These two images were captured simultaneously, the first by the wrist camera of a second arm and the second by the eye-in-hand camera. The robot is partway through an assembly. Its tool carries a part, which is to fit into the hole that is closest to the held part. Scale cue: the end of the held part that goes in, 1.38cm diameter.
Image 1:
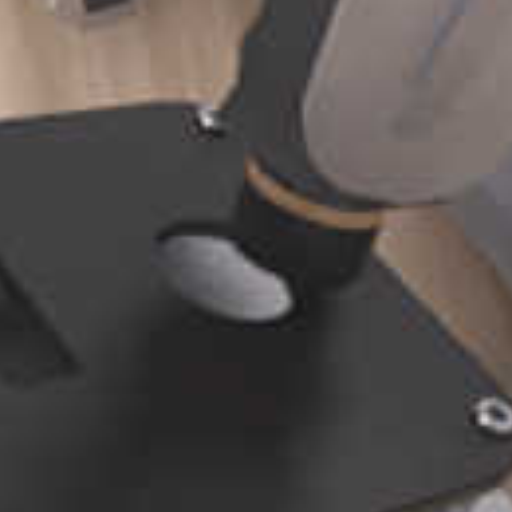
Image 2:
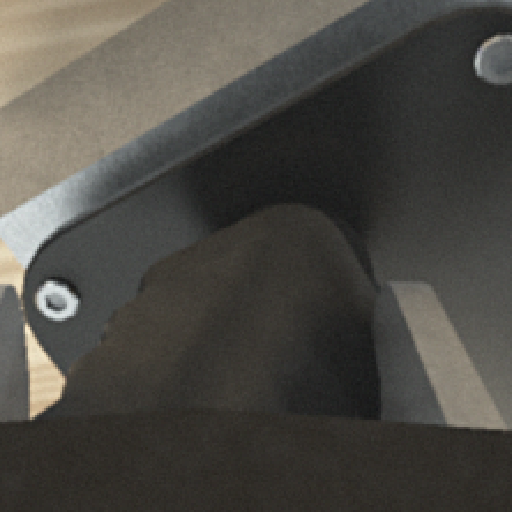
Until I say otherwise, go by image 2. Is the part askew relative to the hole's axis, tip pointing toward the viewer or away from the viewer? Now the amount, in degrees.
toward, 1 deg
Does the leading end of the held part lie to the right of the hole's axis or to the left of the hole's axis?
left
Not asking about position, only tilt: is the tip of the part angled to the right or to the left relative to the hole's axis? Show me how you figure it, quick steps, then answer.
Tip at (298, 269)
20 mm back along its center line: (236, 386)
If it were straight, that would be at (281, 391)
The difference has a component of 45.1 px to the left
At about 13.37 px/mm, that's 45.1 / 13.37 = 3.4 mm
Its tail end leans asin(3.4 / 20) = 10° that way, so its tip points to the right
=> right
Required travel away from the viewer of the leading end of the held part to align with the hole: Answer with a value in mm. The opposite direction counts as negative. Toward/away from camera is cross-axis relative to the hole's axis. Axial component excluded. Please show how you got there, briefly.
Image 2: tip at (298, 269), hole at (309, 313)
Image 1: tip at (293, 252), hole at (226, 267)
Let g be the gap along the axis, d the offset away from image 2's camera, and s the offset to the right in image 2
s ≈ -1.4 mm
In image 2 it looks -3.8 mm out along the axis: 0.49 g + 0.87 d + 0.01 s = -3.8
In image 1 it looks 3.8 mm out along the axis: 0.82 g - 0.13 d - 0.56 s = 3.8
Solving: g = 2.7 mm, d = -5.9 mm
=> 5.9
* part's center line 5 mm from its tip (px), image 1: (310, 207)
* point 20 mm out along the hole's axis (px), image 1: (298, 97)
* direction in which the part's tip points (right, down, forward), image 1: [-0.31, 0.86, 0.40]
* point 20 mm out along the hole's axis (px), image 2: (294, 436)
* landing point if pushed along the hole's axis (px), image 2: (300, 256)
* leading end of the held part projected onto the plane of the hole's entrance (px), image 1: (284, 274)
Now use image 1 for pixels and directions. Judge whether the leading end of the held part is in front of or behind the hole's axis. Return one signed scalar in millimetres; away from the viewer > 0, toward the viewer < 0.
2.9
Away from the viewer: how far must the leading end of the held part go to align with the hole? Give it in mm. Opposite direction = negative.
-2.9
